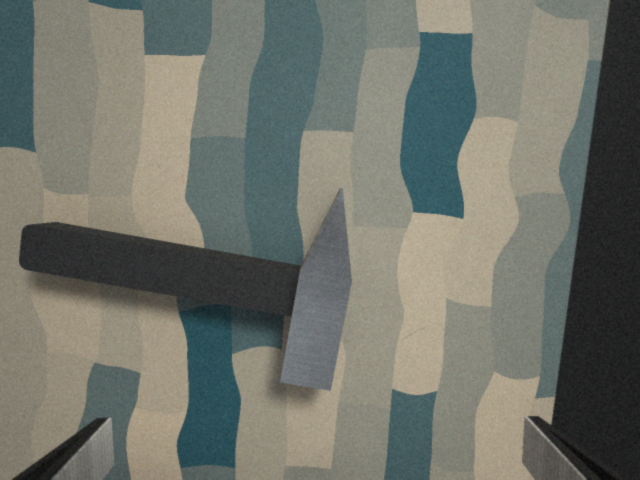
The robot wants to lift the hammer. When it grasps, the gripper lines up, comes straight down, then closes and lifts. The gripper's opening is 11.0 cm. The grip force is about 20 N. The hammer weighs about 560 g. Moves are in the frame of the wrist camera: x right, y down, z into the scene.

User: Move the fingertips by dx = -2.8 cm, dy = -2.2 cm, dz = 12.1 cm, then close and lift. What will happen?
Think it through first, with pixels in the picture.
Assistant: Open fingertips: (174, 296) and (367, 296)
Their height above the table: 1.0 cm
Way in: a finger hits the hammer at (166, 289).
Answer: A finger hits the hammer on the way in.
